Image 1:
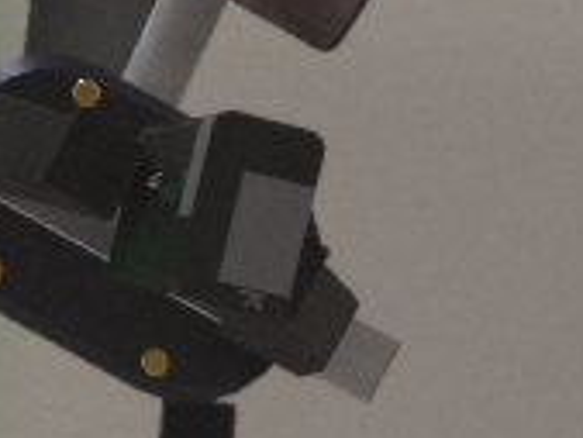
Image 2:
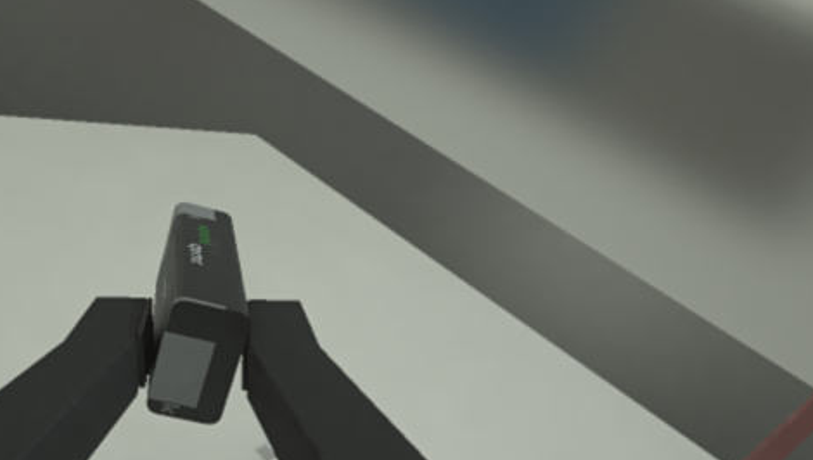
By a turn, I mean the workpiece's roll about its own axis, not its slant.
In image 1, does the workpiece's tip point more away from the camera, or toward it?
Toward
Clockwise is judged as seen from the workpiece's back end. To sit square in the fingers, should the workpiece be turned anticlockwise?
Yes
